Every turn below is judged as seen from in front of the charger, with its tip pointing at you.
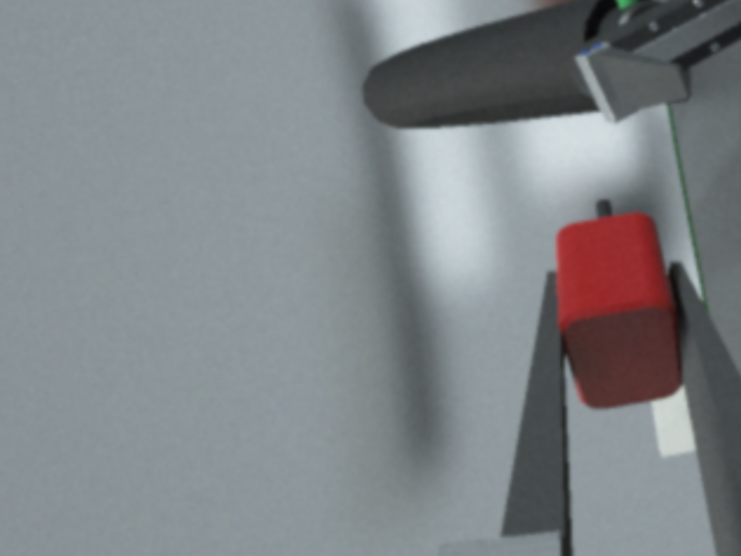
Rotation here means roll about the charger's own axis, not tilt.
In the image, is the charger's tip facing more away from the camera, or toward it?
Away
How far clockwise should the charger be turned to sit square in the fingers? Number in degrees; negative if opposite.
-7
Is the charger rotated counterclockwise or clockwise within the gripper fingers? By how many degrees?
Clockwise, 7°
